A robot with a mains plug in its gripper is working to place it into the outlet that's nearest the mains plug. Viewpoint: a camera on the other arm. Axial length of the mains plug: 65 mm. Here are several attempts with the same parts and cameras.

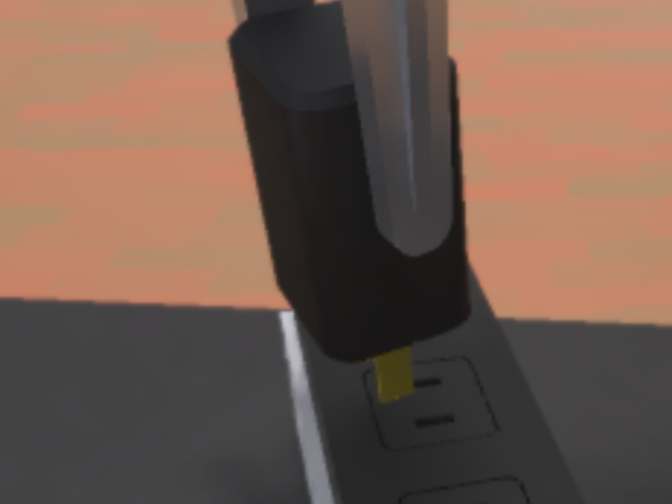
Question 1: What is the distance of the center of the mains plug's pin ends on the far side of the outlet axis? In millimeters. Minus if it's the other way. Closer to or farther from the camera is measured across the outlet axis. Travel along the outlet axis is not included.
-1.2
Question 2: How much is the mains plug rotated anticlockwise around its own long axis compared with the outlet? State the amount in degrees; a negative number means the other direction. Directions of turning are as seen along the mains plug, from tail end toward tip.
+14
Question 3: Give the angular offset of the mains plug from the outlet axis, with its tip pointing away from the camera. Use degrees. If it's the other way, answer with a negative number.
+5
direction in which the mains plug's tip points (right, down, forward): [-0.01, 0.72, 0.70]

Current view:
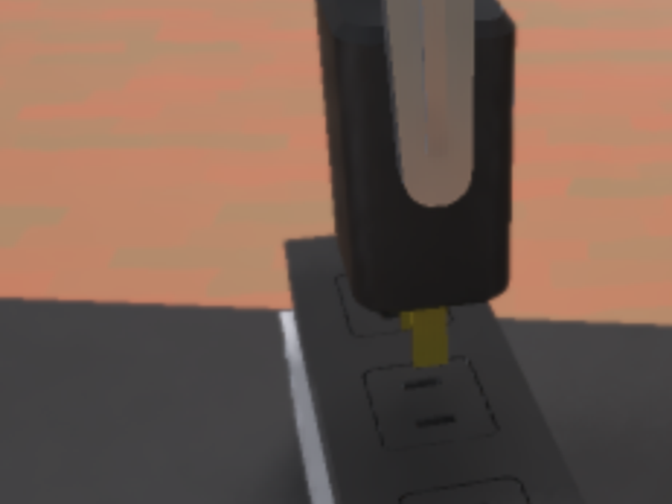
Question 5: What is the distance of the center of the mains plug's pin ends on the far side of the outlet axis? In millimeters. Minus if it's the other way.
+2.7
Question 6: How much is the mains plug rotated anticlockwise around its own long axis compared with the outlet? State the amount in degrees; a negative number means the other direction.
0
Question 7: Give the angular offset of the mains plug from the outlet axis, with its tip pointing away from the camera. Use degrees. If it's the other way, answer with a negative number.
+2
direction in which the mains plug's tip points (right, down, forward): [-0.05, 0.77, 0.64]
